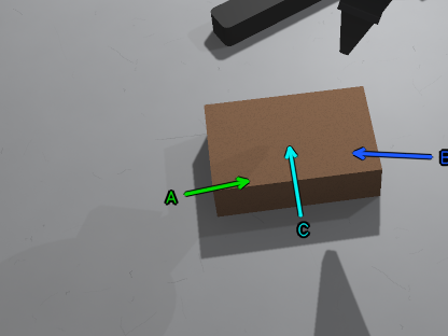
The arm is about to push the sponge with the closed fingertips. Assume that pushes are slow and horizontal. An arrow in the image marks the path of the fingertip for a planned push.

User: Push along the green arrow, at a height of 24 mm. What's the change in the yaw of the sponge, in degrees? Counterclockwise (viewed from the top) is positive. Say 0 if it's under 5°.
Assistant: 10
